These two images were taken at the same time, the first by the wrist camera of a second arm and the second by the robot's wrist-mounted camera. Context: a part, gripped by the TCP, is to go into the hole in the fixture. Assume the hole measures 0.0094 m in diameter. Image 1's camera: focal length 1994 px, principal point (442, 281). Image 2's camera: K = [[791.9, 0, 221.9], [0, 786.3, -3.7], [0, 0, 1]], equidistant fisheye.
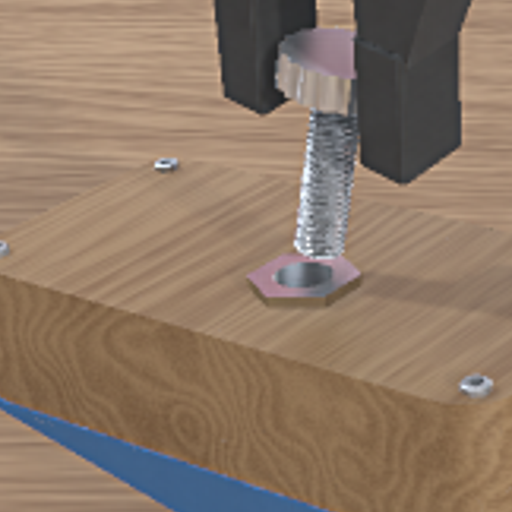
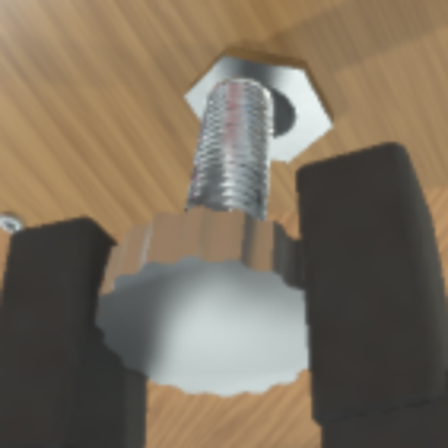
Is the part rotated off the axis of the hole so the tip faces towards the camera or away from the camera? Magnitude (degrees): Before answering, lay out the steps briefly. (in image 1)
If it were straight, the part would be seen about 66° from end-on
It's seen about 62° from end-on
Its rear end leans 66 - 62 = 4° towards the camera, so its tip points away from the camera
Final answer: away, 4 deg
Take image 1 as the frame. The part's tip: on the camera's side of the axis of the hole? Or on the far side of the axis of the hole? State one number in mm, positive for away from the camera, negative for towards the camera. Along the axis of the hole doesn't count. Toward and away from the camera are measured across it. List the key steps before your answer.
Image 1: tip at (319, 248), hole at (303, 274)
Image 2: tip at (239, 104), hole at (257, 111)
Let g be the gap along the axis, d the offset away from image 1's camera, and s the offset to the right in image 1
s ≈ 2.8 mm
In image 1 it looks 3.9 mm out along the axis: 0.91 g + 0.42 d = 3.9
In image 2 it looks -2.3 mm across the axis (right is positive): -0.98 d + 0.2 s = -2.3
Solving: g = 2.9 mm, d = 2.9 mm
Final answer: 2.9
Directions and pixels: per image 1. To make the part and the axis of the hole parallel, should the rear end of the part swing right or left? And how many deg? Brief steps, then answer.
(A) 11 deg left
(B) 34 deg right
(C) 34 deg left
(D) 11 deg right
Tip at (319, 248)
30 mm back along its center line: (340, 72)
If it were straight, that would be at (302, 66)
The difference has a component of 37.6 px right
At about 6.7 px/mm, that's 37.6 / 6.7 = 5.6 mm
Its rear end leans asin(5.6 / 30) = 11° that way, so its tip points left
Final answer: A
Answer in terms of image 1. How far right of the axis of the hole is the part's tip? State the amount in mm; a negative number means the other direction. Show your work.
Tip at (319, 248), hole at (303, 274)
Gap along the axis ≈ 3.0 mm
Pushed straight in, it lands at (320, 265)
Its miss has a component of 17.9 px right
Scale that way ≈ 6.41 px/mm
Offset = 17.9 / 6.41 = 2.8 mm
Final answer: 2.8
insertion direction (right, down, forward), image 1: [0.06, 0.90, 0.43]
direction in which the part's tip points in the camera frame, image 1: [-0.14, 0.87, 0.48]
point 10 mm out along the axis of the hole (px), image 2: (239, 172)
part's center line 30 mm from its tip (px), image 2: (213, 305)
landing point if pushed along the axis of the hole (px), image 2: (244, 87)
